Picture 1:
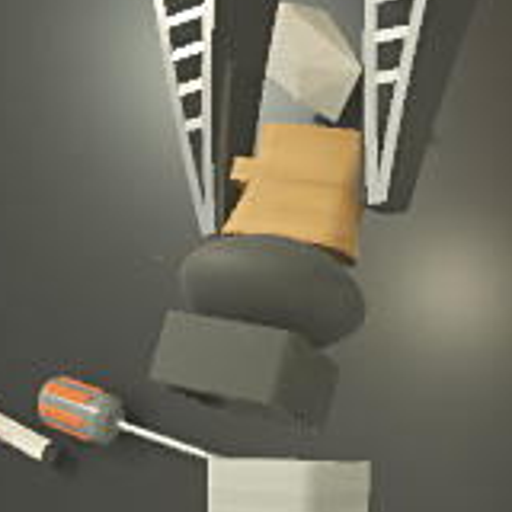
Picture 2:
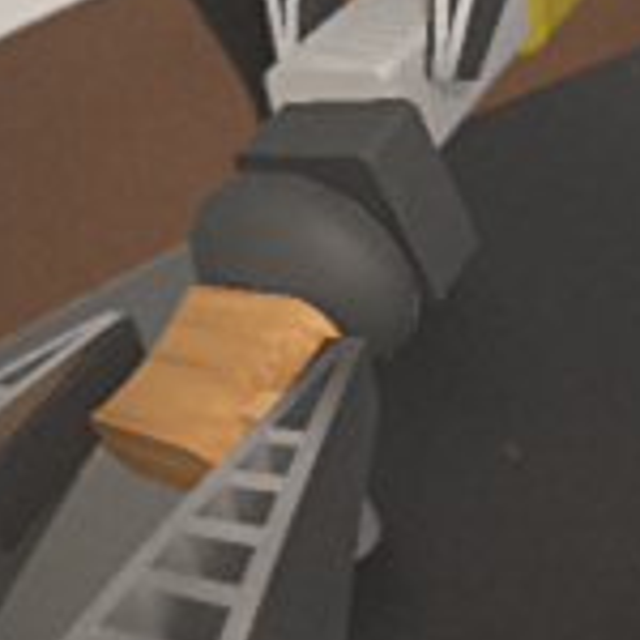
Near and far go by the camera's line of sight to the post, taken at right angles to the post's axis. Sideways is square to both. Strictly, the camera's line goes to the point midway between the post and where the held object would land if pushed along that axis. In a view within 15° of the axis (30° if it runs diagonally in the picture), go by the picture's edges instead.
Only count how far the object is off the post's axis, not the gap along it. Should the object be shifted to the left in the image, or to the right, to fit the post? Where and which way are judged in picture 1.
It should be shifted to the right.
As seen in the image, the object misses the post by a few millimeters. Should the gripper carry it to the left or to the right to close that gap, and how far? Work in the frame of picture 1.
To the right, 9 mm
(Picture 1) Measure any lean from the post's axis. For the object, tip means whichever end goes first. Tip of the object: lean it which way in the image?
Right
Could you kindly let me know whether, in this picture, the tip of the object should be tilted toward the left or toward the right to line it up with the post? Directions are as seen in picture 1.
The tip should be tilted toward the right.
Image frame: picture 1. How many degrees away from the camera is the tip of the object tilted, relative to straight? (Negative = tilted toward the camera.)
-2°
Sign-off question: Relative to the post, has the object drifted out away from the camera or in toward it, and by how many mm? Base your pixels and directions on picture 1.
Out away from the camera, 7 mm
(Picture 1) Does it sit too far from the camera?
Yes.
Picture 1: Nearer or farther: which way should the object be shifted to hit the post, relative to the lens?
Nearer
